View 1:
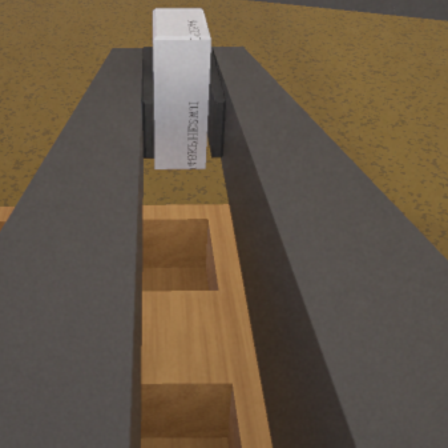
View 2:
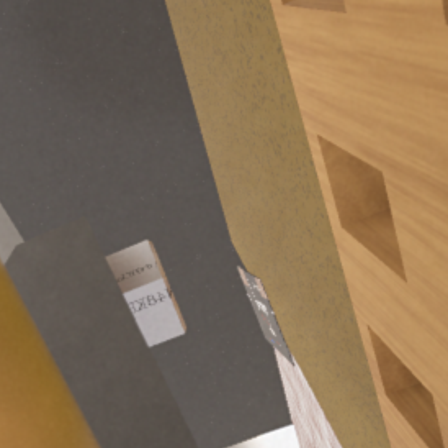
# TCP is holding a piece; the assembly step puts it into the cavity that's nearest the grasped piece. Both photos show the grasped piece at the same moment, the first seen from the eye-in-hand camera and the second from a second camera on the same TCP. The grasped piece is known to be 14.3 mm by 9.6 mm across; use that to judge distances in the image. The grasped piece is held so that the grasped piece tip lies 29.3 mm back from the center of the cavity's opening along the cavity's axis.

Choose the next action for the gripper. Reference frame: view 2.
It's lined up and straight, so slide it straight in.
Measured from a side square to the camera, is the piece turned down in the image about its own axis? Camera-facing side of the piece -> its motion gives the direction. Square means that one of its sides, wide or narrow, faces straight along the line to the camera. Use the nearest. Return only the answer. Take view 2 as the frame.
Yes
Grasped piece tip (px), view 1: (178, 149)
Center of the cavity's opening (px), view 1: (176, 252)
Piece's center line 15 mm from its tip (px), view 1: (179, 83)
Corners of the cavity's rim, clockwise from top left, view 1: (140, 219), (208, 218), (218, 290), (139, 291)
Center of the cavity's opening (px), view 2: (358, 203)
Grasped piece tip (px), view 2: (168, 283)
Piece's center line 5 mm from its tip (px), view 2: (137, 295)
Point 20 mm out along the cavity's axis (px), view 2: (225, 256)
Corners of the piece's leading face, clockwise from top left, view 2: (152, 242), (170, 287), (186, 327), (166, 278)
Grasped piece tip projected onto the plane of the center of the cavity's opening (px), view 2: (362, 206)
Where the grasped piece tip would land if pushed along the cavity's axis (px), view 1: (176, 256)
